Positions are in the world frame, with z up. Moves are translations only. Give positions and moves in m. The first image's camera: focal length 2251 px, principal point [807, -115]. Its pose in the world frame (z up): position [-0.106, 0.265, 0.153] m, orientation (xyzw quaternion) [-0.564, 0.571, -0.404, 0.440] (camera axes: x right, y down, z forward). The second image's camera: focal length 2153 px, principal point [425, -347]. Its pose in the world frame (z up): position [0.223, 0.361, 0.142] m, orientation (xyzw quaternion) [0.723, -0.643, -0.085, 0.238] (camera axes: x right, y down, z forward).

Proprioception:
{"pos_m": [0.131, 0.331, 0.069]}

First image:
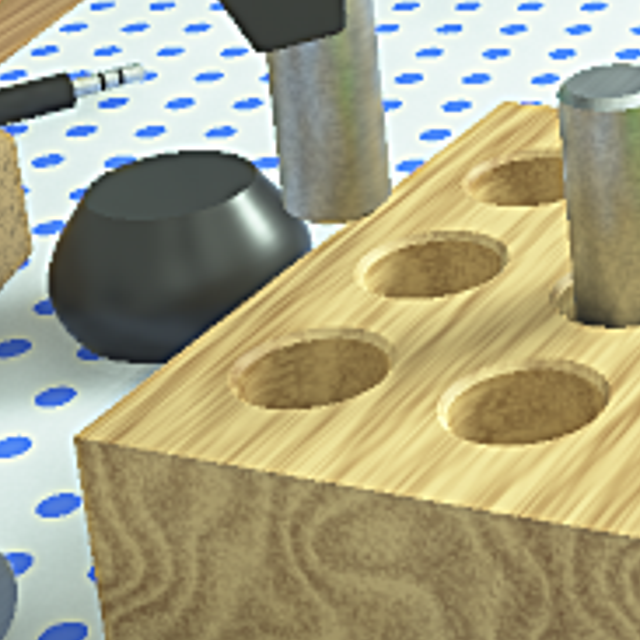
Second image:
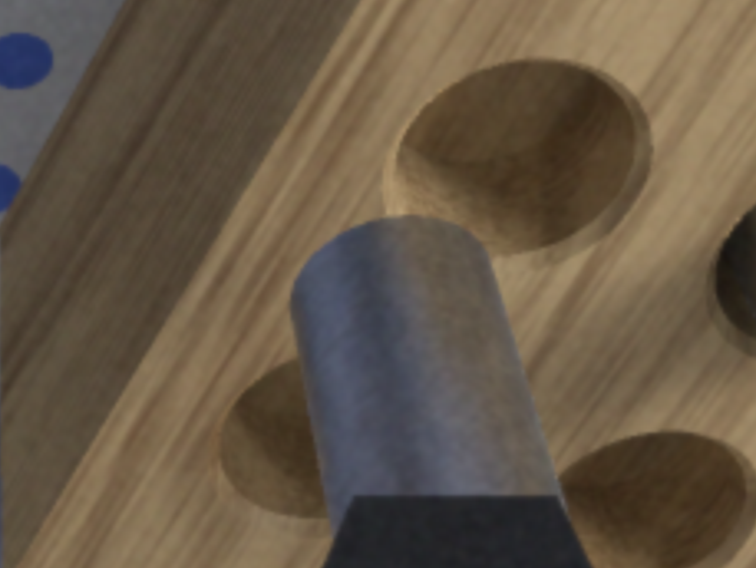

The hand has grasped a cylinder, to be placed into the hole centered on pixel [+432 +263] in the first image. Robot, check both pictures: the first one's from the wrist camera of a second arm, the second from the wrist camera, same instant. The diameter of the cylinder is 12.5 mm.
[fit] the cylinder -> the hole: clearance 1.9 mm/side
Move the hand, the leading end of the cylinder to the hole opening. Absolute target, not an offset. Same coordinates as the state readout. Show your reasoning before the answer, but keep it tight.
Now at [0.131, 0.331, 0.069]
Move by [0.001, -0.010, -0.009]
x: 0.131 + 0.001 = 0.132
y: 0.331 - 0.010 = 0.321
z: 0.069 - 0.009 = 0.060
Answer: [0.132, 0.321, 0.060]
